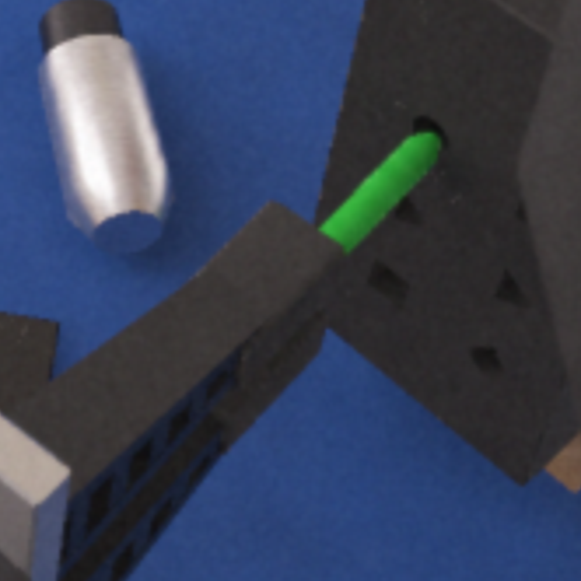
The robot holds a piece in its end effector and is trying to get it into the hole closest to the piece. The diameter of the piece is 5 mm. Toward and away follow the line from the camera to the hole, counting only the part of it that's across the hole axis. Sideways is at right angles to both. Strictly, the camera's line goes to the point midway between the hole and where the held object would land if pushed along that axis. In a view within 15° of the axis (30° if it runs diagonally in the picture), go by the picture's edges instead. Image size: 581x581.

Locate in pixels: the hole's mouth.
[430, 135]

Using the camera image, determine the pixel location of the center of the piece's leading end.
[433, 139]

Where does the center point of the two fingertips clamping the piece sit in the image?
[296, 276]

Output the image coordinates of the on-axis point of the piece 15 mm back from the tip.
[374, 199]

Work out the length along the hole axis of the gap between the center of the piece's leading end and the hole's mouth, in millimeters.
0.3

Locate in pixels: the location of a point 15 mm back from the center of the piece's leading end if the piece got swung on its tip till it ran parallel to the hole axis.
[365, 194]

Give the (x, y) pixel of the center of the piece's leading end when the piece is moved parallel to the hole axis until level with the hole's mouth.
[434, 138]

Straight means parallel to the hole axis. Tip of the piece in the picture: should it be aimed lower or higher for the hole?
lower
